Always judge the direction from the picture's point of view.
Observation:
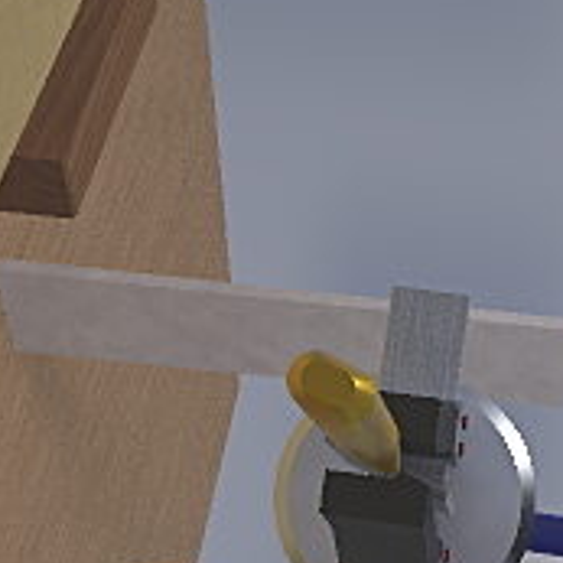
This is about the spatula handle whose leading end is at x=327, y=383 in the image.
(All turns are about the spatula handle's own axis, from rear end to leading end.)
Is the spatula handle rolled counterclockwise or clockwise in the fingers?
clockwise
